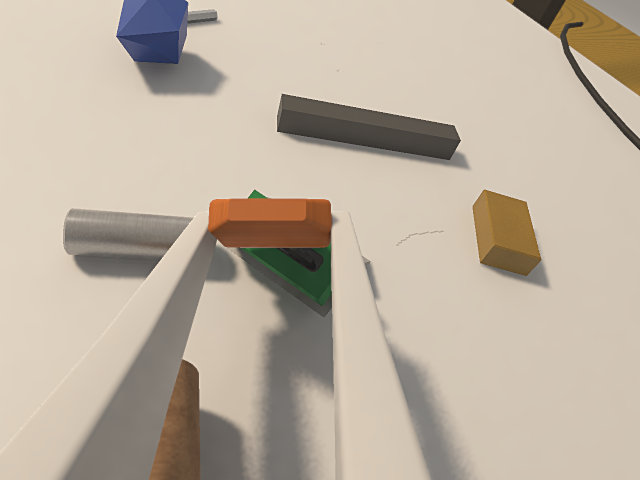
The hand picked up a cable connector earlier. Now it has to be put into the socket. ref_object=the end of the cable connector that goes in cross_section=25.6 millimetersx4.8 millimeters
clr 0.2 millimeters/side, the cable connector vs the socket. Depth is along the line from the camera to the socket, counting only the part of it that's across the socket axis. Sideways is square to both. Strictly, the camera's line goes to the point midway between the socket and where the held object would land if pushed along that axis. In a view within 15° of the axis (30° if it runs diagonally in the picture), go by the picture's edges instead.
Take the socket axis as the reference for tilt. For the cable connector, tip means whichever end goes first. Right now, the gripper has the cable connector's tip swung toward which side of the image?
Left
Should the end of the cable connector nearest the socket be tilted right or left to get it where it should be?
right
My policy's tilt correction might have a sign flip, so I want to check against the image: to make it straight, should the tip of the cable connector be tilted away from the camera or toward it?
The tip should be tilted toward the camera.
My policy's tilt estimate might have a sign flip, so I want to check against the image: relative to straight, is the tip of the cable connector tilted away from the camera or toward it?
The tip is tilted away from the camera.
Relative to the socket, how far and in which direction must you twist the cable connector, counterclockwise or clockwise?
Twist it 36° clockwise.
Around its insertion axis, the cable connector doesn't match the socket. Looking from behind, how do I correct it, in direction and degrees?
Clockwise by 36°
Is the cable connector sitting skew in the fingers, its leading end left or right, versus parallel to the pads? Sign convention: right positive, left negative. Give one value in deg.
0
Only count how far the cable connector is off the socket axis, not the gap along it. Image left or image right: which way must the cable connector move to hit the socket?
Image right
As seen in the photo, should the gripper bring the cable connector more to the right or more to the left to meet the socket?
It should bring it more to the right.
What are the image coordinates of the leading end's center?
(279, 240)
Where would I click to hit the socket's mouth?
(285, 242)
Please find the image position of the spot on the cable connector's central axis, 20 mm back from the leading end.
(273, 224)
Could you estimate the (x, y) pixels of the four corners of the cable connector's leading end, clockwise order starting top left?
(238, 233), (321, 233), (321, 248), (237, 248)
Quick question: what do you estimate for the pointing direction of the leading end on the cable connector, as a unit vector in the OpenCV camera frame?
[0.00, 0.22, 0.97]
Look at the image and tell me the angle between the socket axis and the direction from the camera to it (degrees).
18
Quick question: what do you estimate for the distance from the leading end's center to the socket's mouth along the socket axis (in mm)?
3
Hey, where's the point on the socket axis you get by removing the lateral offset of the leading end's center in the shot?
(283, 239)
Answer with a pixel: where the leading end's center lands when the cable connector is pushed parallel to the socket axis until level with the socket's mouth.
(281, 243)
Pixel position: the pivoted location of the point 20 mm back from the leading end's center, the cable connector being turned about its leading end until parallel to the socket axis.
(267, 220)
